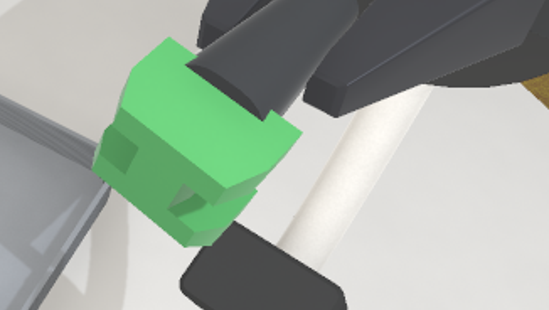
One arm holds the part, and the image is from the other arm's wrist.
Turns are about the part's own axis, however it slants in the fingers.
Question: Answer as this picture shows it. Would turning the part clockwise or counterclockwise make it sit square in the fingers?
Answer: counterclockwise
